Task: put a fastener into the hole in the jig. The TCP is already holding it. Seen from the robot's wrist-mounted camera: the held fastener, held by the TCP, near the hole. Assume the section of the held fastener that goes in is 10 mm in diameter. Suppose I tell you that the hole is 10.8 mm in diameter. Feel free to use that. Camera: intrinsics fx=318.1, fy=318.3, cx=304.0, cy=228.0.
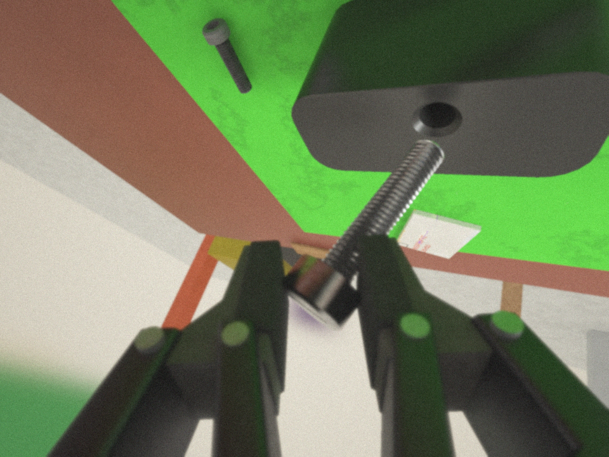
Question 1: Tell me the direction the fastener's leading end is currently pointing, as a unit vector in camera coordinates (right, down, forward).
[0.62, -0.73, 0.28]
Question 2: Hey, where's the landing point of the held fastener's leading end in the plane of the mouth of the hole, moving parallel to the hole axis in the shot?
(435, 122)
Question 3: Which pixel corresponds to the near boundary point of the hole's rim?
(439, 107)
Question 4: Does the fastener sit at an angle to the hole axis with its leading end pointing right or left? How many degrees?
Right, 20.2 degrees
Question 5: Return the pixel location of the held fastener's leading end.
(429, 151)
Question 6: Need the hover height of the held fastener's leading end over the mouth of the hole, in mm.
11.6 mm
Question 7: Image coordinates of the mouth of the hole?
(436, 120)
